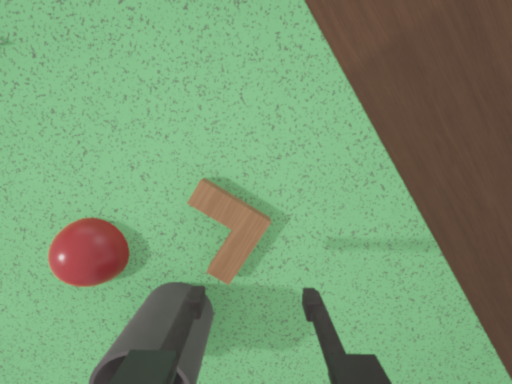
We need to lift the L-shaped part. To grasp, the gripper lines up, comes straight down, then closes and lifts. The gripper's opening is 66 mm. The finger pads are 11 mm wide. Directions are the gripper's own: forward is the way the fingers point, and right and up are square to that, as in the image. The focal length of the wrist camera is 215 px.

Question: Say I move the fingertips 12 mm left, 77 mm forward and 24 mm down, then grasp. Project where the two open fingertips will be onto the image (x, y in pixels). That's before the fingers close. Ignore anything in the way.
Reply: [212, 266] and [274, 267]

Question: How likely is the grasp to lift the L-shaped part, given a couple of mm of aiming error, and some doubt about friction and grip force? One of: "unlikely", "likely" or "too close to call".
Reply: unlikely

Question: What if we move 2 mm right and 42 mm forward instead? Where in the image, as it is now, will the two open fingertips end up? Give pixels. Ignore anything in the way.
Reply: [218, 262] and [293, 264]

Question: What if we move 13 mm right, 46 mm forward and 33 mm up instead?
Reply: [232, 225] and [308, 226]
